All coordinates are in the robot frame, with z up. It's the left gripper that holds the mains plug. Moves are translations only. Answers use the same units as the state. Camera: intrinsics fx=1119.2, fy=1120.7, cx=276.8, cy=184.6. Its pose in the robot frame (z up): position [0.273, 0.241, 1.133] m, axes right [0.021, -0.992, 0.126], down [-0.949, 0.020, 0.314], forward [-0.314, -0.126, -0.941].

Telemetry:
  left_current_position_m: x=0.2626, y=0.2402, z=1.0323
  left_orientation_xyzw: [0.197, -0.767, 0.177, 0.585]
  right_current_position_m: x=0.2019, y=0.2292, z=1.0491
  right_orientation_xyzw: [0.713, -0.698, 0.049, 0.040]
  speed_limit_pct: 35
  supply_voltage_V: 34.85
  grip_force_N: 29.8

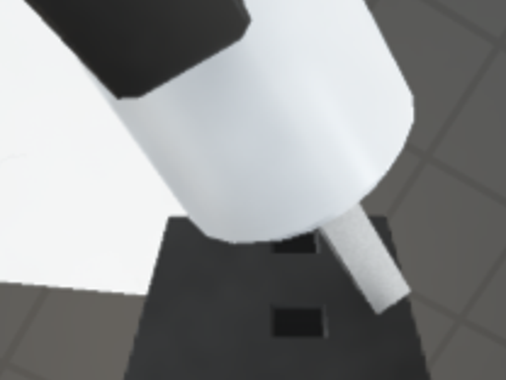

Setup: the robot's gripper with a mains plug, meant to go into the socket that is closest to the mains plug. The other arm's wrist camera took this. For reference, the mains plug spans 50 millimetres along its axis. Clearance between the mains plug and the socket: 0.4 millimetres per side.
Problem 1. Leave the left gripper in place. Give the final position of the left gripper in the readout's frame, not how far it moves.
x=0.2626, y=0.2402, z=1.0323
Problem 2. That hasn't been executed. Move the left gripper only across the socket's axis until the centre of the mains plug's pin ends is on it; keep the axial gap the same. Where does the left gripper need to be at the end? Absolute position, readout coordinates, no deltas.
x=0.2625, y=0.2448, z=1.0315
